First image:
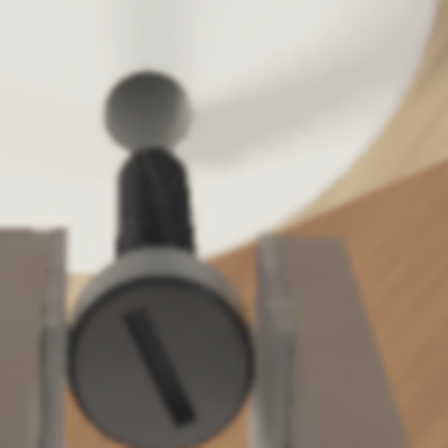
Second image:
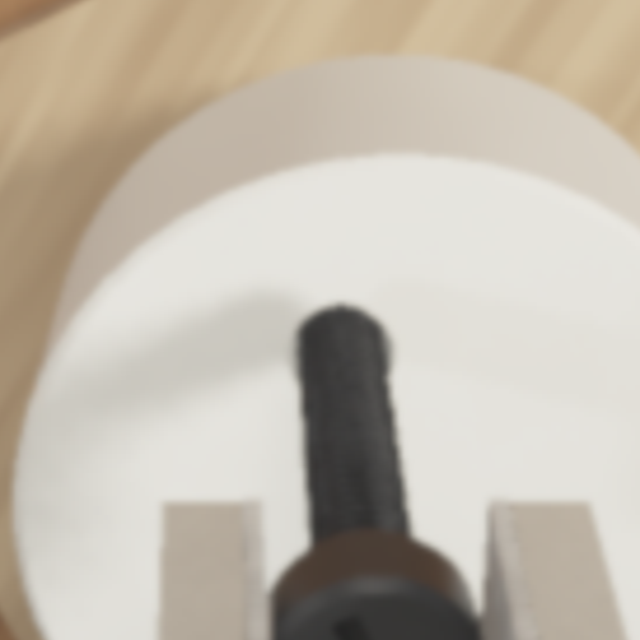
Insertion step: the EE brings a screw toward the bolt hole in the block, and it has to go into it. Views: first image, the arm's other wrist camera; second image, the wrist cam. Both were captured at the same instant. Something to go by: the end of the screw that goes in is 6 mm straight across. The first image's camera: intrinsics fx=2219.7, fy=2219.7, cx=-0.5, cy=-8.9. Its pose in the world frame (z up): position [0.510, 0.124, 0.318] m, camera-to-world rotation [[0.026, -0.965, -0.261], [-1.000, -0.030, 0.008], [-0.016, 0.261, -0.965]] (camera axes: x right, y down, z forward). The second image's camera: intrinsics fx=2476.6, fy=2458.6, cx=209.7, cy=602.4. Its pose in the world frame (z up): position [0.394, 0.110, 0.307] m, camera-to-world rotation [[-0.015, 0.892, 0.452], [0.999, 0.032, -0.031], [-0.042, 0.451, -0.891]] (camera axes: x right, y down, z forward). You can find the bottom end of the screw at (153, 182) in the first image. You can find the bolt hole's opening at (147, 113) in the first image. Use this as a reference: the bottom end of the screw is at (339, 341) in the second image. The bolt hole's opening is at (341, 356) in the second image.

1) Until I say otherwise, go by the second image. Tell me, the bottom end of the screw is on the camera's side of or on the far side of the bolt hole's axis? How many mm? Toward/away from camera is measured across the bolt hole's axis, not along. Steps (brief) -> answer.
The second image: tip at (339, 341), bolt hole at (341, 356)
The first image: tip at (153, 182), bolt hole at (147, 113)
Let g be the gap along the axis, d the offset away from the second image's camera, and s the offset to the right in the second image
s ≈ -0.1 mm
In the second image it looks -0.9 mm out along the axis: 0.36 g + 0.93 d = -0.9
In the first image it looks 5.3 mm out along the axis: 0.32 g - 0.94 d - 0.13 s = 5.3
Solving: g = 6.4 mm, d = -3.4 mm
=> 3.4 mm to the camera's side
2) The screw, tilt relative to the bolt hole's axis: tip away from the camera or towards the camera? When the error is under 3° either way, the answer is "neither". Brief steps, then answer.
If it were straight, the screw would be seen about 21° from end-on
It's seen about 25° from end-on
Its back end leans 25 - 21 = 4° away from the camera, so its tip points towards the camera
=> towards
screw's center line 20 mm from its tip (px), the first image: (156, 262)
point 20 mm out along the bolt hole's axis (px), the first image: (161, 202)
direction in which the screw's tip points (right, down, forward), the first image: [0.06, -0.19, 0.98]
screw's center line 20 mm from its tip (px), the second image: (355, 487)
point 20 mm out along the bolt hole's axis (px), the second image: (342, 475)
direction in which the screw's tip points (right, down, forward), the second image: [0.00, -0.52, 0.86]
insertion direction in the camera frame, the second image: [0.04, -0.45, 0.89]
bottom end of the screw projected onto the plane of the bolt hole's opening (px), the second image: (339, 308)
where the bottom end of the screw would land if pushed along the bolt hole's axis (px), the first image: (149, 154)
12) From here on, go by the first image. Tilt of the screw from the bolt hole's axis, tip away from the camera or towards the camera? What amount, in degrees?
5° away
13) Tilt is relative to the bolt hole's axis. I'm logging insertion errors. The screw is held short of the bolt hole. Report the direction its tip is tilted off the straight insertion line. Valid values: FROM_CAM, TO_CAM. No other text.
FROM_CAM
